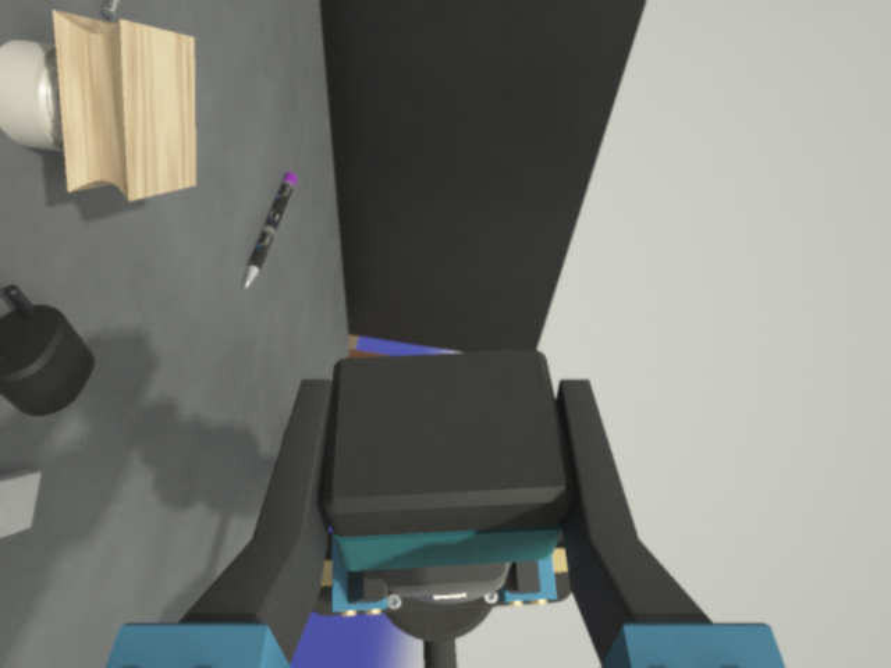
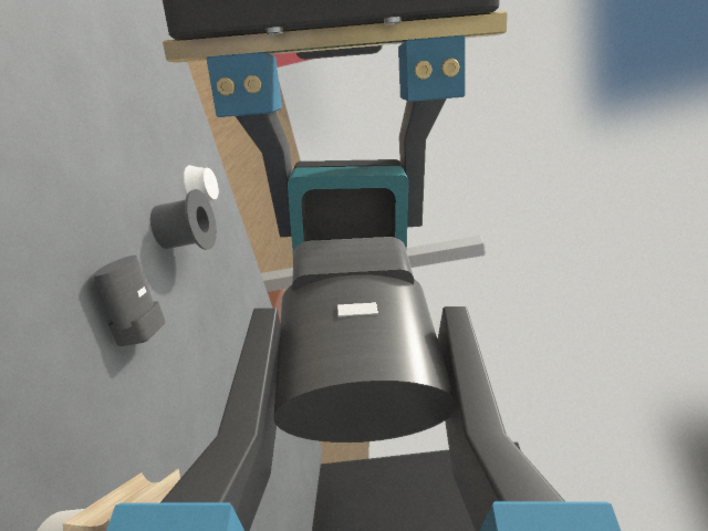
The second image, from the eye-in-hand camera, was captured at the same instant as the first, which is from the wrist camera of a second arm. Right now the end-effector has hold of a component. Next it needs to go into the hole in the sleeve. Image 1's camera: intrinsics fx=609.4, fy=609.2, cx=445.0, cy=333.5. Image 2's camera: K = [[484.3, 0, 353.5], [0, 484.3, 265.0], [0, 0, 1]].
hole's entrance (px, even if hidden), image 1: (444, 488)
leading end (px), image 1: (443, 538)
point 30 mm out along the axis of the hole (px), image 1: (444, 551)
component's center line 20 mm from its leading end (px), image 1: (446, 554)
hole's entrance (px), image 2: (349, 221)
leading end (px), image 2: (349, 269)
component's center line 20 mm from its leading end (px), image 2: (355, 321)
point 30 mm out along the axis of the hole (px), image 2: (349, 259)
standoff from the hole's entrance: 29.8 mm
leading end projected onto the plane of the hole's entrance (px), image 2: (349, 229)
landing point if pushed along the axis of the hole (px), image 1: (443, 474)
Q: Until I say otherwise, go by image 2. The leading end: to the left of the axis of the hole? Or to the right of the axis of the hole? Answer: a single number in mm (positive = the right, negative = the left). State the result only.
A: 0.0
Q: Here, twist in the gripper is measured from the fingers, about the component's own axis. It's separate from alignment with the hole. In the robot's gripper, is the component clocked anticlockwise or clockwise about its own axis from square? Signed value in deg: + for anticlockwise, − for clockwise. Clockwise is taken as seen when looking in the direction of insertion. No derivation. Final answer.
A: 0
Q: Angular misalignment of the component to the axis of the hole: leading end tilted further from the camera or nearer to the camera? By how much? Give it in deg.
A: 12° nearer
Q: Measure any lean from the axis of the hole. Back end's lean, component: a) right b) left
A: a
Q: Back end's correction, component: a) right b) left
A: b
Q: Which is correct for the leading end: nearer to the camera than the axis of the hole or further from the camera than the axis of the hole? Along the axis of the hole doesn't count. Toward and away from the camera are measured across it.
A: further
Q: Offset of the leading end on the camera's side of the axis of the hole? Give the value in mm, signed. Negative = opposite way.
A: -2.9
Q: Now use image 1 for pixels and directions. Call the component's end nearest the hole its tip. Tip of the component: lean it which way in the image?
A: Right
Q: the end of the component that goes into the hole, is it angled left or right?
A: left
